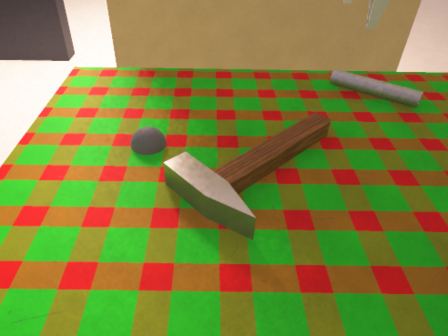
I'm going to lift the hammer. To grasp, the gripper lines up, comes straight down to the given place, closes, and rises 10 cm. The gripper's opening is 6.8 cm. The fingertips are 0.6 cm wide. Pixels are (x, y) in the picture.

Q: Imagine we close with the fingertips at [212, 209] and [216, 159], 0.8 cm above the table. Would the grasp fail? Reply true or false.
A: true
